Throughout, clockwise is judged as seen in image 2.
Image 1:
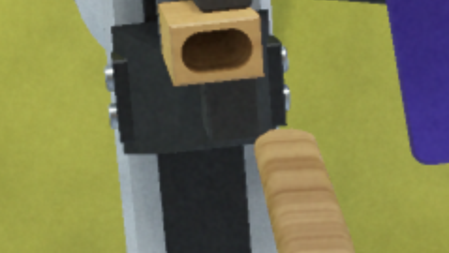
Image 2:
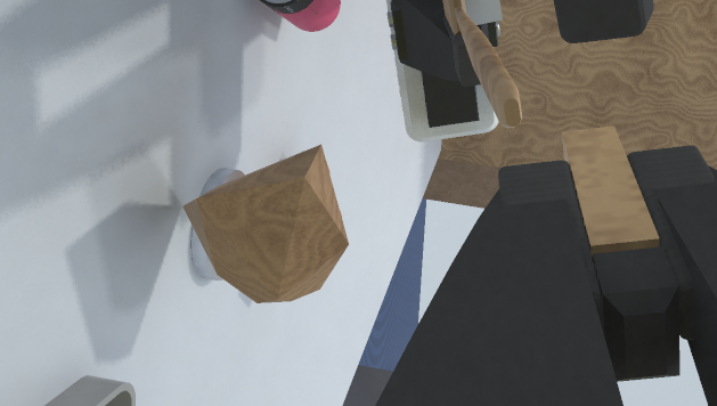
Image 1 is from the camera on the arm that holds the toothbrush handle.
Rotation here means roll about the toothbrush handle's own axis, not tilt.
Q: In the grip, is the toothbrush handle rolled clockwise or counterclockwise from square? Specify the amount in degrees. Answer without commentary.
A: counterclockwise, 3°

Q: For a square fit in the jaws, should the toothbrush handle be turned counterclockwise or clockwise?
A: clockwise
